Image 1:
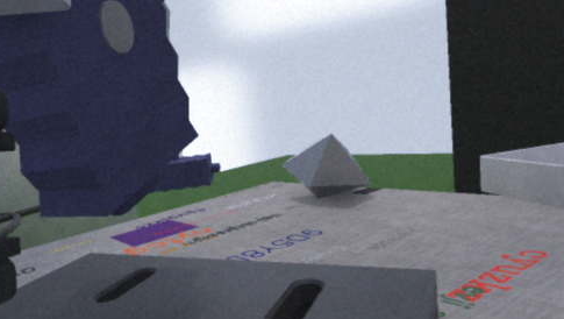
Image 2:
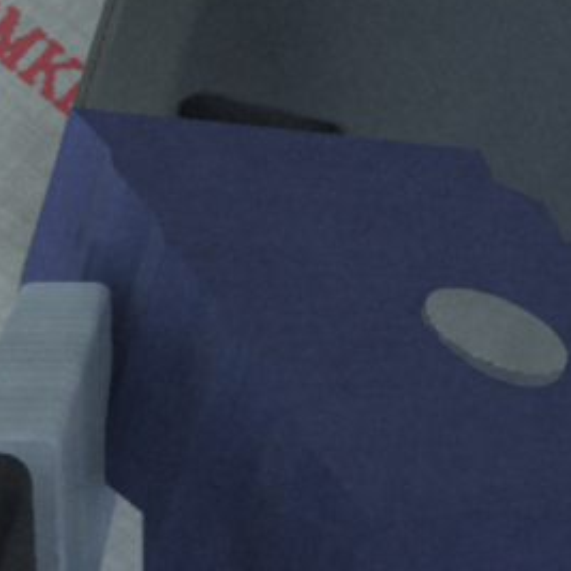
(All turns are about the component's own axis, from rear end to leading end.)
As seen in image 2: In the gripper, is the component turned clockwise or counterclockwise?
clockwise
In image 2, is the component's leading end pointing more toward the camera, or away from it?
away
